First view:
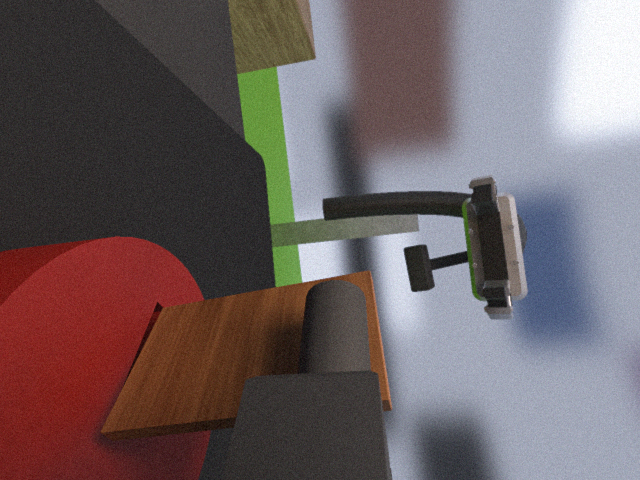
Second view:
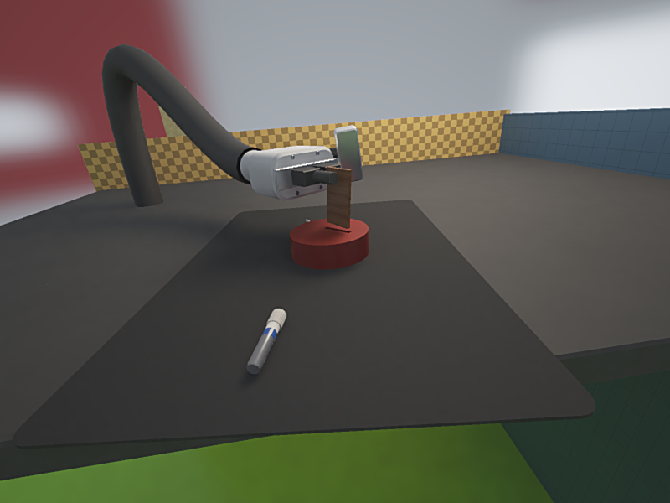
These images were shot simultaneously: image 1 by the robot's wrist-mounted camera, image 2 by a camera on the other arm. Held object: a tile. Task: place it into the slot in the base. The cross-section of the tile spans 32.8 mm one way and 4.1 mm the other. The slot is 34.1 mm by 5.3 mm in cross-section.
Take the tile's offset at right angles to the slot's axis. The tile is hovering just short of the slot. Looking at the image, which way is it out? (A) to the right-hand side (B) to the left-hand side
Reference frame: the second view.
A

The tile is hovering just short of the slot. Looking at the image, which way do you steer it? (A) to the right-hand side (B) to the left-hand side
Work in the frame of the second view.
B

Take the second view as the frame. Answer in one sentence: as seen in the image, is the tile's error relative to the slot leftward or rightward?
Its error is rightward.

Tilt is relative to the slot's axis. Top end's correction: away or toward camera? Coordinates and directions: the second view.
toward

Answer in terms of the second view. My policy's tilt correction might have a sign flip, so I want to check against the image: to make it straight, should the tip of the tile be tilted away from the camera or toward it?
The tip should be tilted away from the camera.

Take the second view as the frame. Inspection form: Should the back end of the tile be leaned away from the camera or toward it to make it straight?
The back end should be leaned 1.6° toward the camera.

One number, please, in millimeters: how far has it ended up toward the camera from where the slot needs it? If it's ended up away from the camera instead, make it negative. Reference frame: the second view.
-4 mm

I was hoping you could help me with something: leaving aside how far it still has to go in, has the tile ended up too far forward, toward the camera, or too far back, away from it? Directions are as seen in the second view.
back

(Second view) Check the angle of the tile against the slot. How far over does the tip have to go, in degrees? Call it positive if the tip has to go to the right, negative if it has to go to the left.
+5.0°
